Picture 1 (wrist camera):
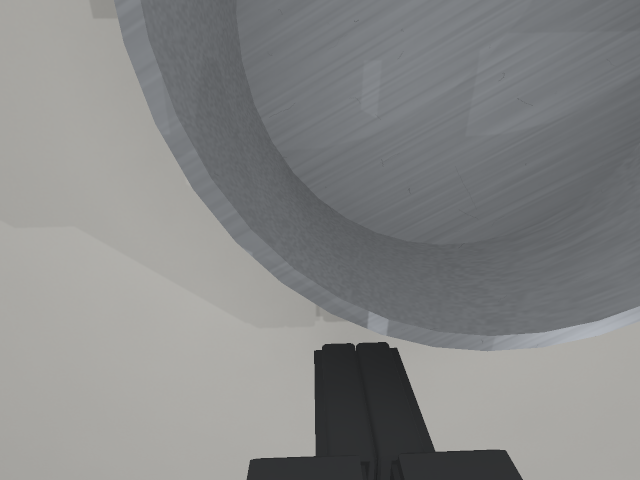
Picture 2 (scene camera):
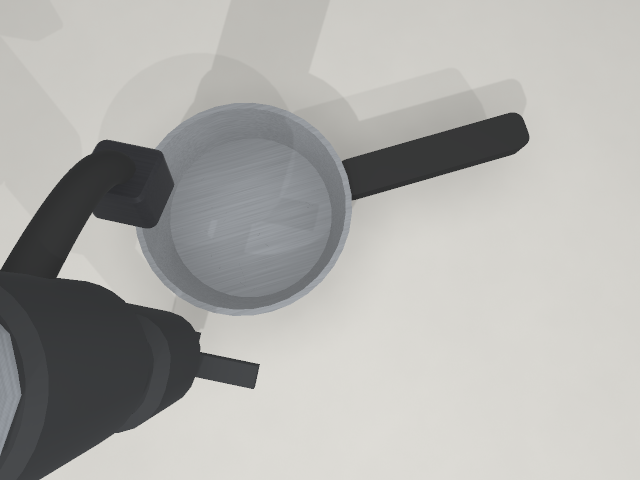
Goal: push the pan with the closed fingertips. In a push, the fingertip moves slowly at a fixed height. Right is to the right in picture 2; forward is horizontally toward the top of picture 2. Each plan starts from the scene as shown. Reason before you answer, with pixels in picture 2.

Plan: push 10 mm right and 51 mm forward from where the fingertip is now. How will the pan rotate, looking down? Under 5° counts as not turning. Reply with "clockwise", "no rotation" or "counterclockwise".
Center of mass: (265, 208)
Path: (174, 340) to (195, 254)
Looking along the push, its line passes 35 mm left of the center of mass.
Pushing on the left turns it clockwise.
Answer: clockwise

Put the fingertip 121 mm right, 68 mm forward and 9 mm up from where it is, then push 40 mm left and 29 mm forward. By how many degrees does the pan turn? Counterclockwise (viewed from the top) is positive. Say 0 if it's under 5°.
Center of mass: (265, 208)
Path: (382, 223) to (314, 175)
Looking along the push, its line passes 32 mm right of the center of mass.
Pushing on the right turns it counterclockwise.
Answer: 19
